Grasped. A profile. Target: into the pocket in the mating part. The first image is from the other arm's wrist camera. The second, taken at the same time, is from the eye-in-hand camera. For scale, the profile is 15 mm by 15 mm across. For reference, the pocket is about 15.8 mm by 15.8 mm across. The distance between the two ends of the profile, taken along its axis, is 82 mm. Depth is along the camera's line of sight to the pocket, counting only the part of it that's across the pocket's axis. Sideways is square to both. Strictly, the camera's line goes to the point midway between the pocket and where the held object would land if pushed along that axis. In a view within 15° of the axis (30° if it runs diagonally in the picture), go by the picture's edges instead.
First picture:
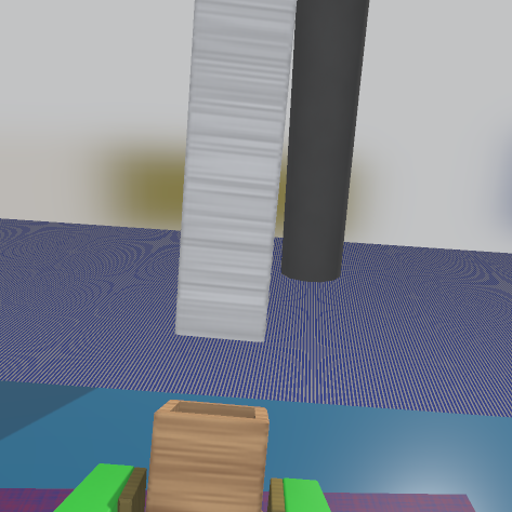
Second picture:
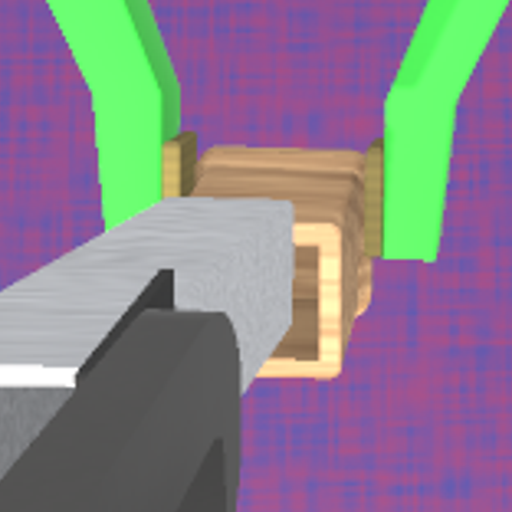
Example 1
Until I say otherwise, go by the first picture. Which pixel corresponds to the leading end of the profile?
(222, 329)
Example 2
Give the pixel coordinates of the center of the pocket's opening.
(215, 409)
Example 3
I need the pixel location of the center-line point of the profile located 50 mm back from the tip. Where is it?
(246, 22)
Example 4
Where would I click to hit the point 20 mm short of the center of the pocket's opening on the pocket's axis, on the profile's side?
(224, 308)
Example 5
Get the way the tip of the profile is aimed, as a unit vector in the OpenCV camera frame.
[-0.10, 0.97, 0.24]
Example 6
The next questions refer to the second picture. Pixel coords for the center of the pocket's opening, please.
(256, 301)
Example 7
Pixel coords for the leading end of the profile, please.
(226, 263)
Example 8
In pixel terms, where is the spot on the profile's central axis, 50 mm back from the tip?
(114, 365)
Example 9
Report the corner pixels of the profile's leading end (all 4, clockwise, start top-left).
(160, 196), (294, 200), (291, 330), (158, 327)
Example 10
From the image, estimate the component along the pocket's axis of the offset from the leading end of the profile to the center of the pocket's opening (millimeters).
16.0 mm
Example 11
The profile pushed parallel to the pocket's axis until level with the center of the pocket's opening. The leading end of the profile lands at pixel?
(250, 214)
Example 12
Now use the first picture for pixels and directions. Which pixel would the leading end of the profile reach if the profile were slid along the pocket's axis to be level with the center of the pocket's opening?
(214, 417)
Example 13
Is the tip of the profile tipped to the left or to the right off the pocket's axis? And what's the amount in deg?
Right, 0.7 degrees
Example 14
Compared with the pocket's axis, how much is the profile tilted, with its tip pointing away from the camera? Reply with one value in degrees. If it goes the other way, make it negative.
12.4
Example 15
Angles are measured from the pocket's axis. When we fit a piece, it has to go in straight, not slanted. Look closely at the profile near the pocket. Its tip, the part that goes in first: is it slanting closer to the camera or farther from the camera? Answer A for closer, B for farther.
B
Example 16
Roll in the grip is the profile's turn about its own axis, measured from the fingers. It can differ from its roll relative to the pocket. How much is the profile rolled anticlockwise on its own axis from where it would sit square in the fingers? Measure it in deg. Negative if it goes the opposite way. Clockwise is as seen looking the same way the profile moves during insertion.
0.4
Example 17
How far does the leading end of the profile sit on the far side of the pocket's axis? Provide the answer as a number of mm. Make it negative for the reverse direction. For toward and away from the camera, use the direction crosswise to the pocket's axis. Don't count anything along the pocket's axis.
-11.5
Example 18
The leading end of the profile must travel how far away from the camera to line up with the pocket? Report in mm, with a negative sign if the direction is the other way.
11.5
